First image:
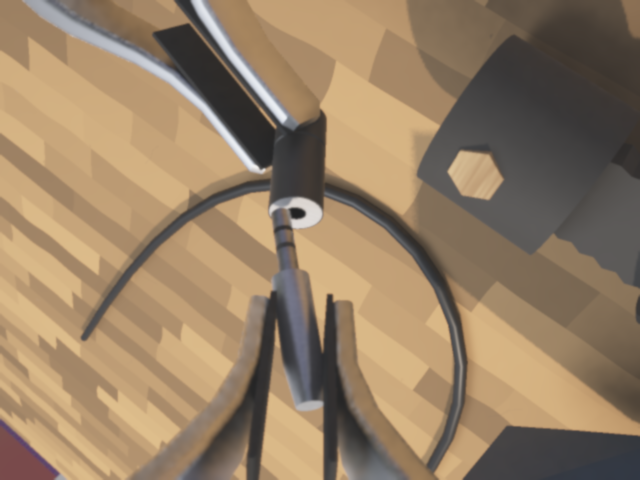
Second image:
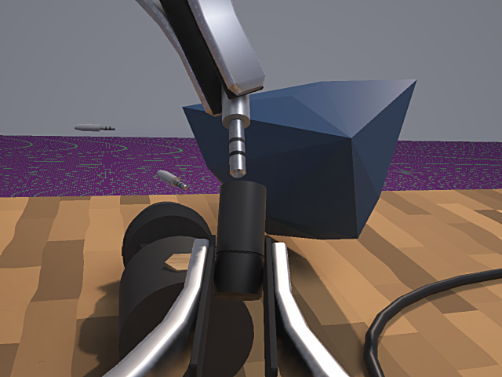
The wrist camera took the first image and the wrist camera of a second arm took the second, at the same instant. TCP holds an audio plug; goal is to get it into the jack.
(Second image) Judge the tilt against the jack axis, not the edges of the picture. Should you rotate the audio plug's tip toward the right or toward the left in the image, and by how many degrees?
Toward the left, 5°
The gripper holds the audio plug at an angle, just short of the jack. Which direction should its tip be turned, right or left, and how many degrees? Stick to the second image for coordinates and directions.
Left, 5 degrees
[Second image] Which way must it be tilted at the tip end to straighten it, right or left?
left
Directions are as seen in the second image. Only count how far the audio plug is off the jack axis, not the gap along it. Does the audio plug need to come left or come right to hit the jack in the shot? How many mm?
Right, 1.3 mm
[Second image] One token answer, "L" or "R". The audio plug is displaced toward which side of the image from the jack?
L
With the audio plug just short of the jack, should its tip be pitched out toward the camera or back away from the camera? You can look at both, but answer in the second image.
Back away from the camera
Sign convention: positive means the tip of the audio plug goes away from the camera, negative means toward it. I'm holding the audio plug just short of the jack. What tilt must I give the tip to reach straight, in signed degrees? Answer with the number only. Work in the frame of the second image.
10
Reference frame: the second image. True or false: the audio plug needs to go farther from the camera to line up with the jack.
True
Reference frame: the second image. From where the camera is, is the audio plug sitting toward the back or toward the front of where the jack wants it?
front
